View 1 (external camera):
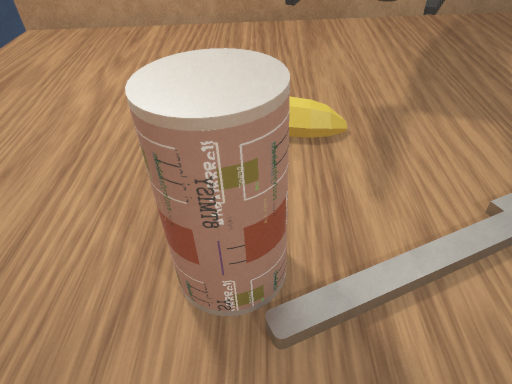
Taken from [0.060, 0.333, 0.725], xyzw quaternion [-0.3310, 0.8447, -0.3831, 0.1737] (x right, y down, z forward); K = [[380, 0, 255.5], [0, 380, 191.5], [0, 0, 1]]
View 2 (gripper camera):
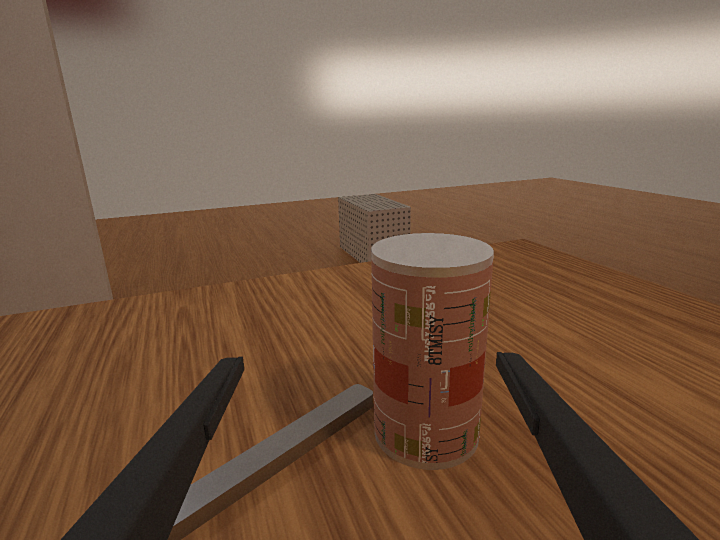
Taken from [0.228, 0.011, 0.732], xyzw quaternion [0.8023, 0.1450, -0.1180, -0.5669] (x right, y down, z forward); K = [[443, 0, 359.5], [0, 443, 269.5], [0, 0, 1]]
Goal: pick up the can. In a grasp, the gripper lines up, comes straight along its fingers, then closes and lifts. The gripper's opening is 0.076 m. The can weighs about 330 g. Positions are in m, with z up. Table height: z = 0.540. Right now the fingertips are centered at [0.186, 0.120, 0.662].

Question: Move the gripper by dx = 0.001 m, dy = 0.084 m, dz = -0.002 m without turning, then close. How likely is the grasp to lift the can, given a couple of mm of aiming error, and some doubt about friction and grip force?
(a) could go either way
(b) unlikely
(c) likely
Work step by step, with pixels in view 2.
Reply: Open fingertips: [351, 276] and [514, 273]
Their height above the table: 0.120 m
Way in: clear.
Between the pads: nothing. They close 0.006 m short of it.
Answer: b
